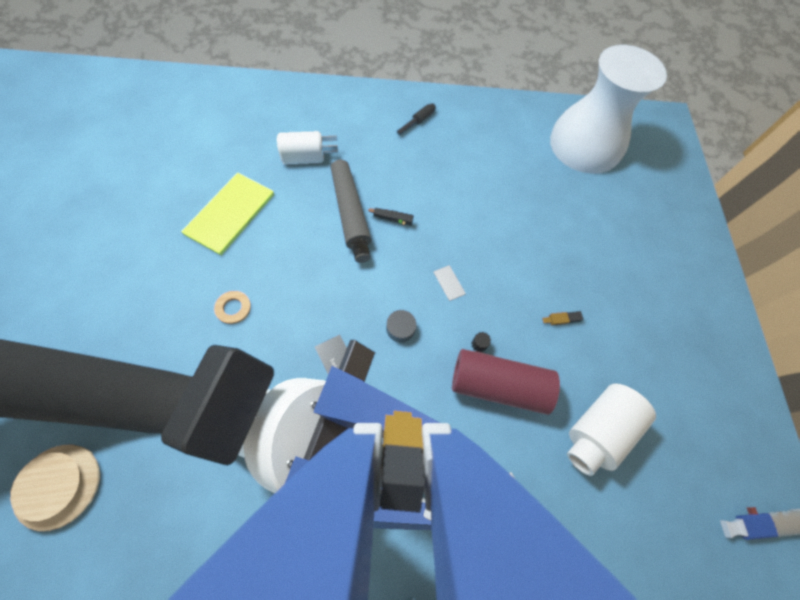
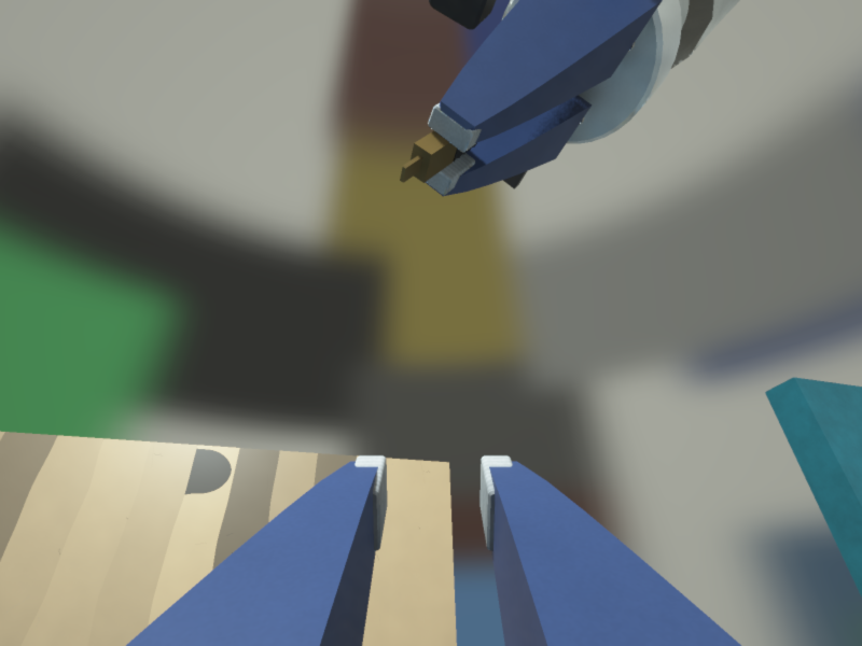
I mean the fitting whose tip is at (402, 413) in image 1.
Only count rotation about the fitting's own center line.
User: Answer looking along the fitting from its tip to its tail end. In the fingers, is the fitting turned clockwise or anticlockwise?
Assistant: anticlockwise

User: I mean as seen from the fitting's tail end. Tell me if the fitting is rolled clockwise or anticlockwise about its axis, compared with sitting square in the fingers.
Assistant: clockwise

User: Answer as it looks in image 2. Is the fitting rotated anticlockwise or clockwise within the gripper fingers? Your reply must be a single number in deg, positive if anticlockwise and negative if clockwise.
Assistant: 6
